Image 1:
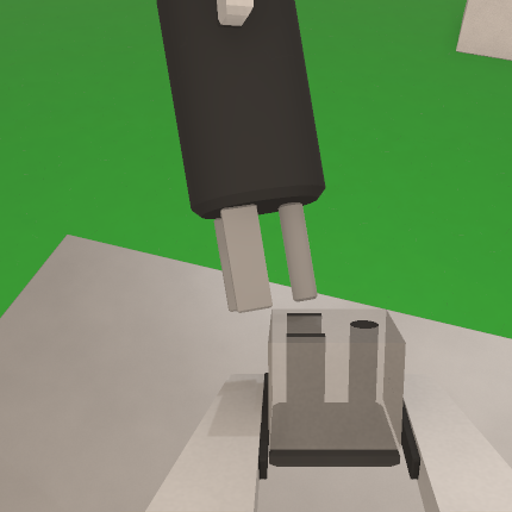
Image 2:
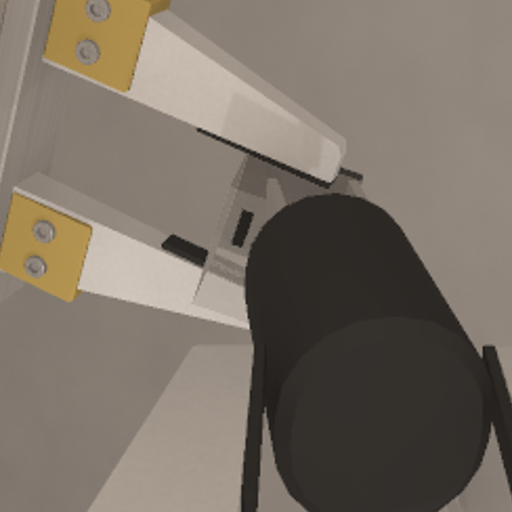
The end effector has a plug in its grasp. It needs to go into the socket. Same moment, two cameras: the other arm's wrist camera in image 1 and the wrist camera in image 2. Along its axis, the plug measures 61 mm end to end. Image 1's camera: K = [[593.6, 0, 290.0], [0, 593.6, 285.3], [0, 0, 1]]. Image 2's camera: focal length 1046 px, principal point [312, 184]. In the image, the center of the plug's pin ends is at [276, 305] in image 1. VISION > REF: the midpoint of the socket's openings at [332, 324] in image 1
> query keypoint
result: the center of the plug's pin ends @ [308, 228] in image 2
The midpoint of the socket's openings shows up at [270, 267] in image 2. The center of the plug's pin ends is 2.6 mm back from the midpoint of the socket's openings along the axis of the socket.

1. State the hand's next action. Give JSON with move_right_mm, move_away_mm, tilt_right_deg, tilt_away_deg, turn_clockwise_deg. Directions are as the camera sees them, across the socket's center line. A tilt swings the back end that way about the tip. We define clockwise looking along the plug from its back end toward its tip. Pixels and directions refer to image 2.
{"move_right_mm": -4.0, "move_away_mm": 10.4, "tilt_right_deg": -13, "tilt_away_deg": 9, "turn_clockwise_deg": 14}

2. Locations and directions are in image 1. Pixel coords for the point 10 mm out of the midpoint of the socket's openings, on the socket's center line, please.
[333, 271]

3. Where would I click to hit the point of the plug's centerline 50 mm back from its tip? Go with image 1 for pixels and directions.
[233, 45]

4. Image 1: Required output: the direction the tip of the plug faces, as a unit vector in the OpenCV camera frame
[0.16, 0.99, 0.01]

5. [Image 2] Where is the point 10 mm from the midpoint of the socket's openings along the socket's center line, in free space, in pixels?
[259, 297]

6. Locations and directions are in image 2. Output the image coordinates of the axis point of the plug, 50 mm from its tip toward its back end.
[368, 384]

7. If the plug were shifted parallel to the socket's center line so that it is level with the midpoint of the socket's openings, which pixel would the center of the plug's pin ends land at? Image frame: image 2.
[310, 221]

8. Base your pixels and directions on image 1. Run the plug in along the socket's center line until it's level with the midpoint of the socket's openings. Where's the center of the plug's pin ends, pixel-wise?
[276, 318]

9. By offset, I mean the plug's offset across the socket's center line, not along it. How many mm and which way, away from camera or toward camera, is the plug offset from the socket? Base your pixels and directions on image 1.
3 mm away from the camera.

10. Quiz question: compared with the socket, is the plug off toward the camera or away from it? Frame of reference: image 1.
Away from it
